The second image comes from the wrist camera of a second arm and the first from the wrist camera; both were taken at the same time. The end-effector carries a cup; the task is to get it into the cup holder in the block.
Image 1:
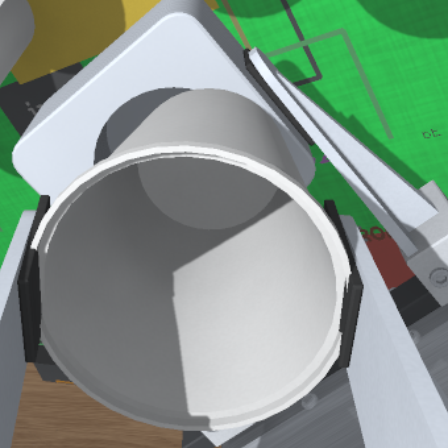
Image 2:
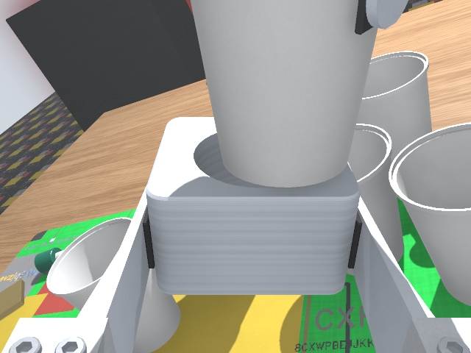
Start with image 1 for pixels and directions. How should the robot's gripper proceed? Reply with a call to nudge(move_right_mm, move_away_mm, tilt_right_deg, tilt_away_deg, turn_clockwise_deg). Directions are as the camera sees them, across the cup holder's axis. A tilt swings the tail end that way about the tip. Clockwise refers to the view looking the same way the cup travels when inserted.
nudge(-8.3, 2.0, 3, 0, 0)
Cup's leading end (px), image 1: [209, 162]
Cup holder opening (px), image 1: [174, 166]
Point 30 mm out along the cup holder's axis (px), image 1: [168, 219]
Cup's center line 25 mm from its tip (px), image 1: [202, 205]
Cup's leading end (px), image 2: [284, 156]
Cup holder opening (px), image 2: [258, 153]
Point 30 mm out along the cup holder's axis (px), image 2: [261, 54]
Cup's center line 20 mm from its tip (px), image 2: [284, 90]
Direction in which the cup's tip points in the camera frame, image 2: [0.04, 0.88, 0.48]
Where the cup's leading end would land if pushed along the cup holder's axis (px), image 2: [283, 160]
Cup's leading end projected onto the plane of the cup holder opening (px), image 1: [209, 160]
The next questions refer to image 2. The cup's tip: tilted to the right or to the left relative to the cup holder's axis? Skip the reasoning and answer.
Right
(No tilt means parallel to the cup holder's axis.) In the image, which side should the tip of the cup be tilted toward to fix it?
Left
